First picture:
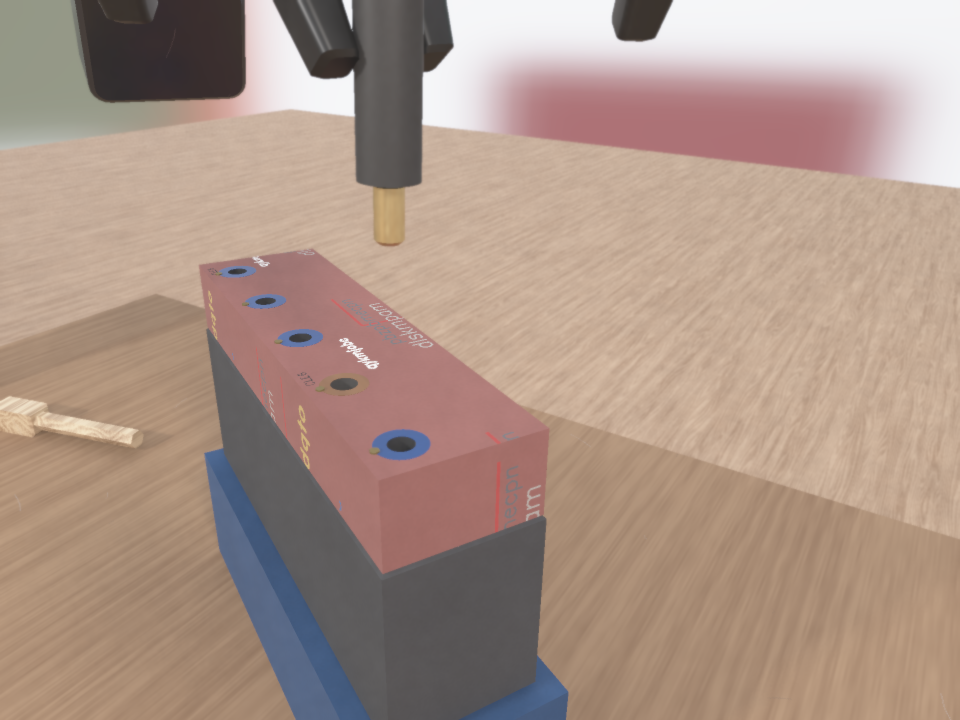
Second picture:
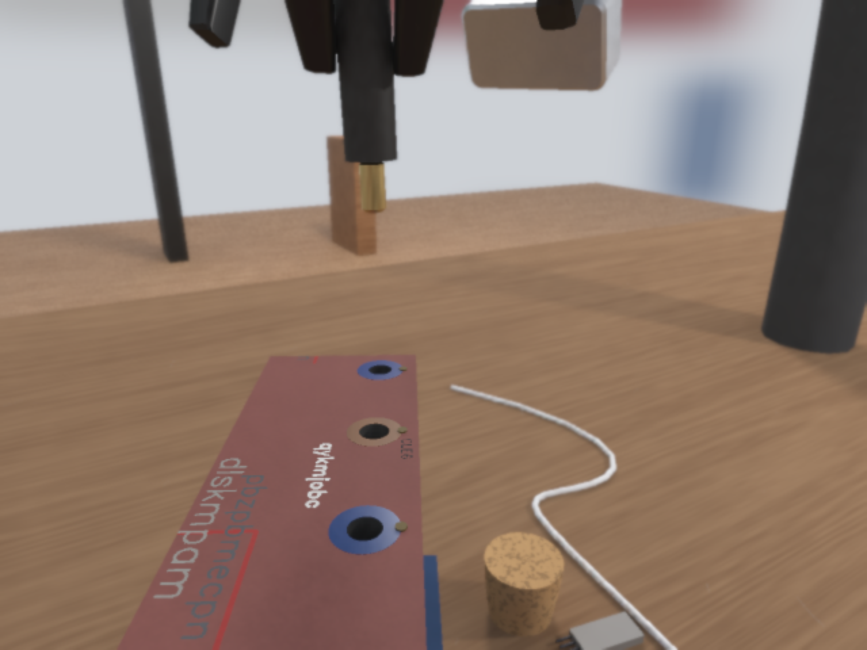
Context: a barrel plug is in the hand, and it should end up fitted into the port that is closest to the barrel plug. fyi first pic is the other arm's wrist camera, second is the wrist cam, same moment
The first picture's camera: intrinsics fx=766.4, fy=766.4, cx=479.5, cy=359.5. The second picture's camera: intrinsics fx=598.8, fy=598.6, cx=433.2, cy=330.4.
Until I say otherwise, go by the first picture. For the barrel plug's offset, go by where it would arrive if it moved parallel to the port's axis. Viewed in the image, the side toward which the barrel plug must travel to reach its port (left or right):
Right
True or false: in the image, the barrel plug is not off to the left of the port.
False
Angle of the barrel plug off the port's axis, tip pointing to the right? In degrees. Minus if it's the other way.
-1
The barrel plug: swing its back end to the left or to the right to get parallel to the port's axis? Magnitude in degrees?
1° left
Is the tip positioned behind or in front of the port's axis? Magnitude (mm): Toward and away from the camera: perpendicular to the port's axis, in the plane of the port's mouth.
3 mm behind
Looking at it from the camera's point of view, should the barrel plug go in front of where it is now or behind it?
front
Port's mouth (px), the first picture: (401, 444)
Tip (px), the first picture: (389, 243)
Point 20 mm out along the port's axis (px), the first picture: (398, 351)
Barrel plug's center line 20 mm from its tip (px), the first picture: (388, 126)
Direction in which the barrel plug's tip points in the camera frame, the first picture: [-0.04, 0.91, 0.41]
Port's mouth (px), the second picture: (380, 369)
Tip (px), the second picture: (374, 211)
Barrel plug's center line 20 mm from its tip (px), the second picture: (368, 115)
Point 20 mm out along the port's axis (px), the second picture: (377, 293)
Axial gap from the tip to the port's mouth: 40 mm
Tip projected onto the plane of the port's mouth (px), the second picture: (379, 374)
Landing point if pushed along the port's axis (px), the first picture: (395, 437)
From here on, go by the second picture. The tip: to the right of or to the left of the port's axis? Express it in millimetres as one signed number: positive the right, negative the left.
0
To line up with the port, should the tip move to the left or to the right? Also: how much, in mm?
0 mm
